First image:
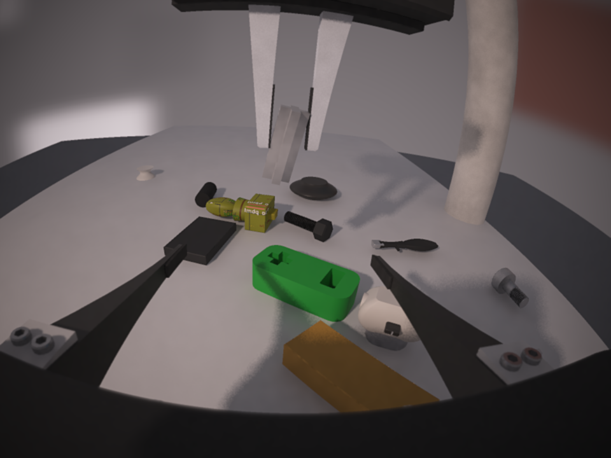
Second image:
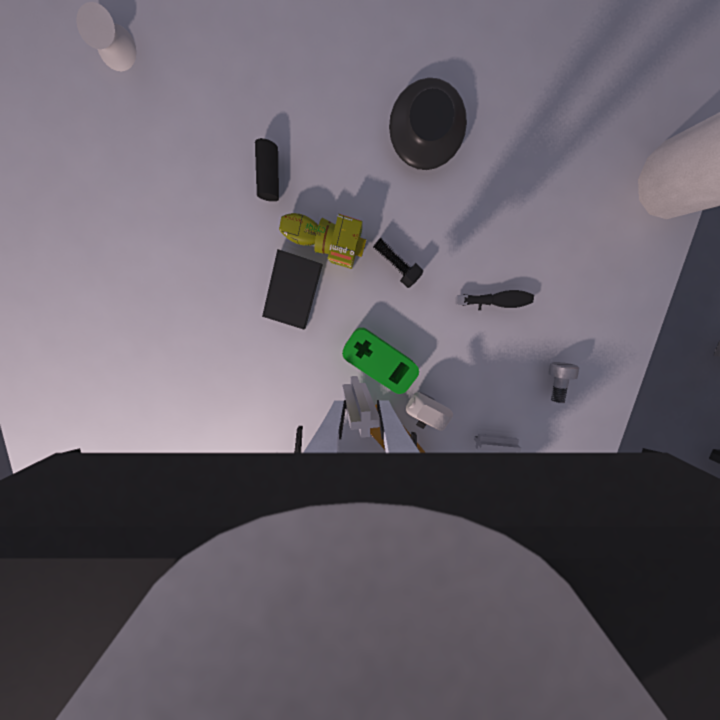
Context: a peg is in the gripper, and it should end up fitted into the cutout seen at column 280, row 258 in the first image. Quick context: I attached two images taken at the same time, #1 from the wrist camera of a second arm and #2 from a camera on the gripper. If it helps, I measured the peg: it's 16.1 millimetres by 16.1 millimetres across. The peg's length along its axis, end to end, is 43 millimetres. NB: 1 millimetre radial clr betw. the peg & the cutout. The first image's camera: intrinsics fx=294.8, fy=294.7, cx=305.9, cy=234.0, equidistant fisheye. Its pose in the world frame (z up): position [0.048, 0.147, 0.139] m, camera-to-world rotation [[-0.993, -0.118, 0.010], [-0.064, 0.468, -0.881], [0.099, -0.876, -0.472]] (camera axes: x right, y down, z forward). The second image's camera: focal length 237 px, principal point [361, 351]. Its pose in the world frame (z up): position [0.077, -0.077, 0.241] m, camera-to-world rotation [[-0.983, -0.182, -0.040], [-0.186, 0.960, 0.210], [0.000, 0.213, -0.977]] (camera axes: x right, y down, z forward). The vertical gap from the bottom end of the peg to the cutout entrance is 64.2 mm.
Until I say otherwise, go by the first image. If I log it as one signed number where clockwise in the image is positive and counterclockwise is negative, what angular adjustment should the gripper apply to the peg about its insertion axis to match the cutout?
34°
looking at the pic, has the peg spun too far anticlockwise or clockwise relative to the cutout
anticlockwise
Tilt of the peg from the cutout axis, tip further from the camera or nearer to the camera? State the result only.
further
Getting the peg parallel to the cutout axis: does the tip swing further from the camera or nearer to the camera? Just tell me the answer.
nearer
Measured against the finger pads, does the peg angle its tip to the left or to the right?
left
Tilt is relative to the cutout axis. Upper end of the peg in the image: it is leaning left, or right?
right
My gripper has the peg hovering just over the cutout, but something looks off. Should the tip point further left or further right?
Further right.
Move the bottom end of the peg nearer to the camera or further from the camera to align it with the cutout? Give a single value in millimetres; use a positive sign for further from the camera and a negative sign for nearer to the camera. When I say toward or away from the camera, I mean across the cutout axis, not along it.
13.6
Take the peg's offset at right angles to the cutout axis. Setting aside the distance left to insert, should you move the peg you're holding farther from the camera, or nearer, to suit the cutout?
Farther
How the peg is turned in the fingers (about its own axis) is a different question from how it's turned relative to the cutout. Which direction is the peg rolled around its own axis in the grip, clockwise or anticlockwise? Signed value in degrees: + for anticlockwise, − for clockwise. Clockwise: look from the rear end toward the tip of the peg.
-1
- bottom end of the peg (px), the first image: [275, 178]
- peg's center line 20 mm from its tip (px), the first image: [284, 147]
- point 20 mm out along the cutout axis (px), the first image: [281, 233]
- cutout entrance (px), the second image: [363, 349]
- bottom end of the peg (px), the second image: [353, 386]
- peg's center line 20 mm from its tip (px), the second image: [358, 401]
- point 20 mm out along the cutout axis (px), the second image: [363, 354]
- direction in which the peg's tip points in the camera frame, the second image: [-0.18, -0.33, 0.93]
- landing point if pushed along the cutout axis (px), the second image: [355, 362]
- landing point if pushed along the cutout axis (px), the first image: [270, 268]
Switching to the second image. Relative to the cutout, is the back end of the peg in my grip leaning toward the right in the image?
Yes
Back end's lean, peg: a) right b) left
a
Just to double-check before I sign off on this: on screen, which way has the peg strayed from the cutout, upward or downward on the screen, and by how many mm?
Downward, 13.2 mm
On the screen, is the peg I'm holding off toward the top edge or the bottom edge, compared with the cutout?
bottom
